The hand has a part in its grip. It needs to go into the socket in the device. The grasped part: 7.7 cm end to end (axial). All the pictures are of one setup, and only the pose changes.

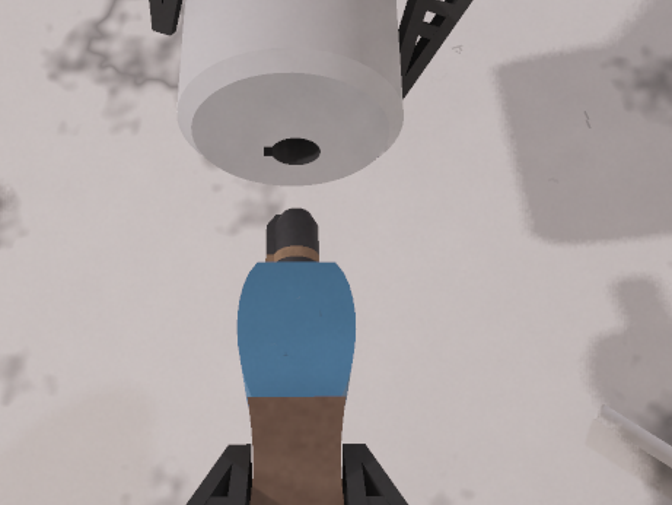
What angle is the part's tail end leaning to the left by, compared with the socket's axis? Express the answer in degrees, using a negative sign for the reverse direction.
0
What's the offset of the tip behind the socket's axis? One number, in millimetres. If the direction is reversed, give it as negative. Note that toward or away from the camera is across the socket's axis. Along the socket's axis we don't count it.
2.2
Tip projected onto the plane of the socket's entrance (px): (296, 159)
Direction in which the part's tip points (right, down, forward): [-0.01, -0.87, 0.49]

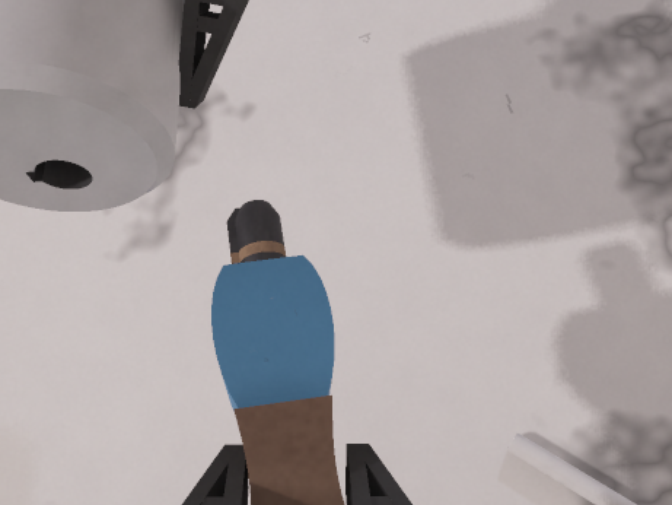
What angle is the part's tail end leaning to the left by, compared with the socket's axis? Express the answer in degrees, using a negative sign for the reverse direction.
-8
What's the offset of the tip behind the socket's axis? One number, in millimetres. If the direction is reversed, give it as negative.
2.7
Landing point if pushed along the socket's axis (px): (255, 203)
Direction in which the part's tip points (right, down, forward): [-0.15, -0.90, 0.40]

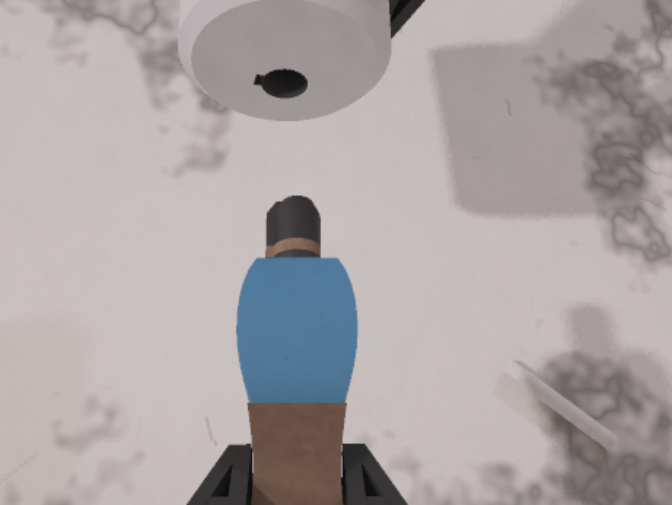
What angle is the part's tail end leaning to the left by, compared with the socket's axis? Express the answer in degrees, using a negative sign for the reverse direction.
0
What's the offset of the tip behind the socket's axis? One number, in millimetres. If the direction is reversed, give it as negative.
-4.1
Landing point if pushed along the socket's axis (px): (297, 69)
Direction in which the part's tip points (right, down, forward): [-0.01, -0.92, 0.39]

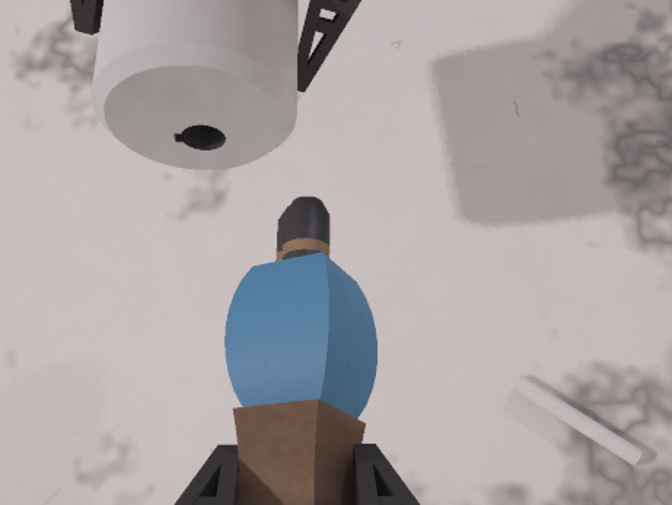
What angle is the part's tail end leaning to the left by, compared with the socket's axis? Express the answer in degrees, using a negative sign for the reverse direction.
1
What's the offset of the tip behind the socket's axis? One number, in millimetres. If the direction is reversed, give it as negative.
-14.4
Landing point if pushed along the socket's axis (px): (307, 95)
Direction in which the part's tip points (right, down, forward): [0.02, -0.92, 0.39]

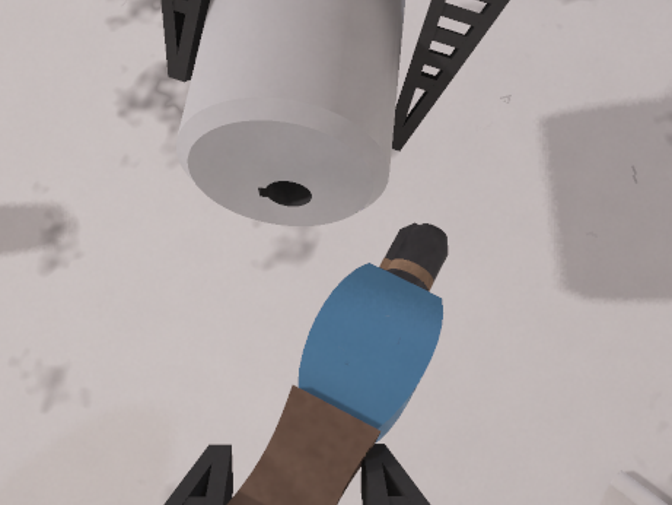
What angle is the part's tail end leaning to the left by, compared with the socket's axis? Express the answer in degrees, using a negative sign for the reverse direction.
21
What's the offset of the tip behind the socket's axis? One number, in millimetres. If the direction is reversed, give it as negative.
-8.9
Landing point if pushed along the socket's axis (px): (436, 180)
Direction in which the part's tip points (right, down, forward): [0.47, -0.80, 0.37]

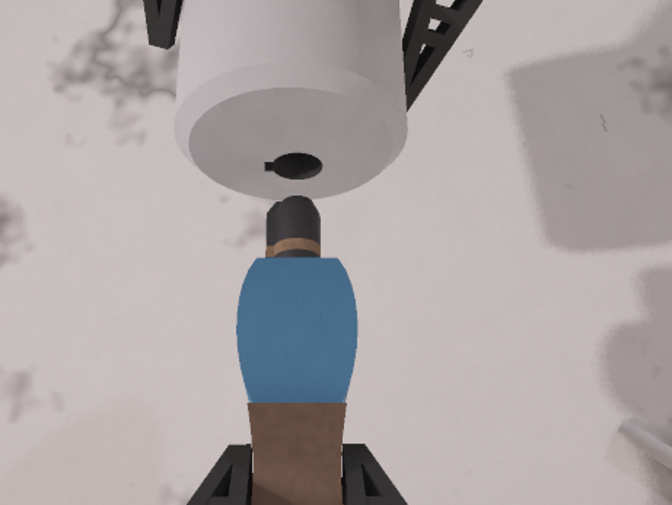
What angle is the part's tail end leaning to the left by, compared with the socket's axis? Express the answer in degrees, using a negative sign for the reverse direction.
0
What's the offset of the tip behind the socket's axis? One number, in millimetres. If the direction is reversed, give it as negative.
0.0
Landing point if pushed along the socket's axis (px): (297, 166)
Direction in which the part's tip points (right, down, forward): [-0.01, -0.92, 0.39]
